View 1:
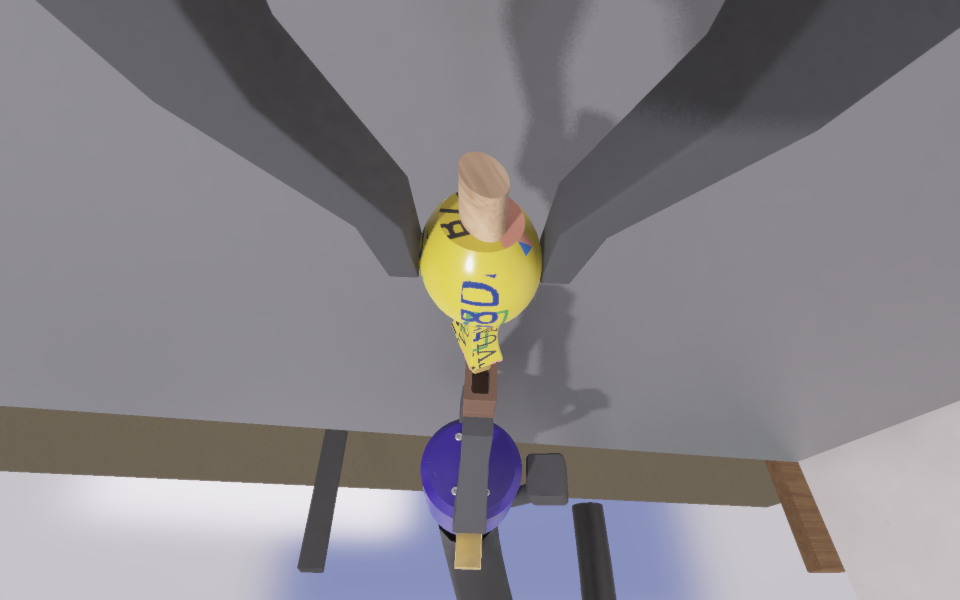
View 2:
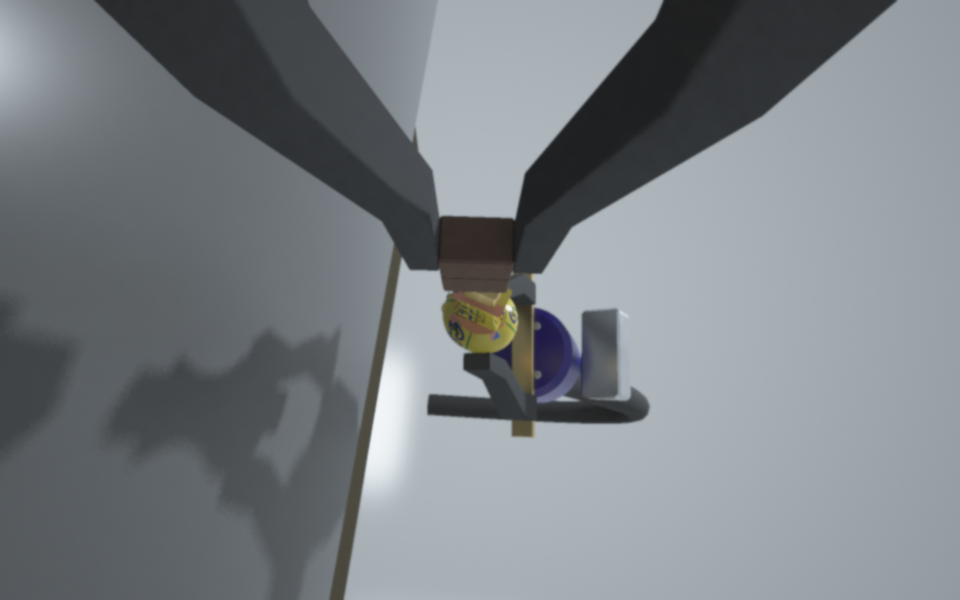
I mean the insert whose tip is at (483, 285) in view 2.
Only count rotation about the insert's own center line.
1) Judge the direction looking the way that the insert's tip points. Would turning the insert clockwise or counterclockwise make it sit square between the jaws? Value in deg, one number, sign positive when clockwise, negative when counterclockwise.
23

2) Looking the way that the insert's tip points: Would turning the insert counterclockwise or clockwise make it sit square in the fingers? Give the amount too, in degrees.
Clockwise, 23 deg
